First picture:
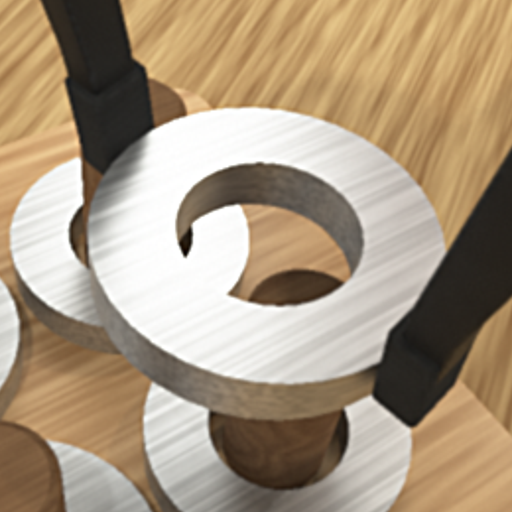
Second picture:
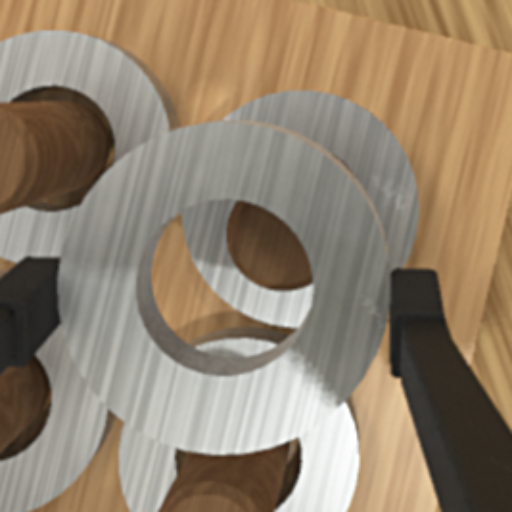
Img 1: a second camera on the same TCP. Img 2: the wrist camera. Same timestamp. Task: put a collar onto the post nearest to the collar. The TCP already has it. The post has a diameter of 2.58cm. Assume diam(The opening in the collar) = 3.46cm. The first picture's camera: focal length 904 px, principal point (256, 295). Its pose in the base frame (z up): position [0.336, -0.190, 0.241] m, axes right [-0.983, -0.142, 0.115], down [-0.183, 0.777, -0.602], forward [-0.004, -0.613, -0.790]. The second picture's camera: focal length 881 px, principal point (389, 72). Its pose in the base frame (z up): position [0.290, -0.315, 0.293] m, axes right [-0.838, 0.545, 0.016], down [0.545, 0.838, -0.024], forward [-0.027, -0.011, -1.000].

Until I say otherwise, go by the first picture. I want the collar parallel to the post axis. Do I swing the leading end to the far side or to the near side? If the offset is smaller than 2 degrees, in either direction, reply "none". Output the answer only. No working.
none
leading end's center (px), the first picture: (261, 271)
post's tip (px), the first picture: (309, 312)
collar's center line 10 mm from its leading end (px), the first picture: (268, 237)
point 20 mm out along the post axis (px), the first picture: (327, 248)
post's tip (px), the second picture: (282, 235)
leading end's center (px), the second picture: (234, 274)
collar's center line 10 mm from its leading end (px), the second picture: (226, 285)
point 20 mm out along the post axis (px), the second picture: (272, 251)
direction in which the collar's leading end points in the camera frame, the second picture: [-0.02, 0.02, 1.00]
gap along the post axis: 11 mm
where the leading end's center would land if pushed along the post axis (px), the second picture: (242, 264)
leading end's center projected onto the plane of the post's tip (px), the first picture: (255, 304)
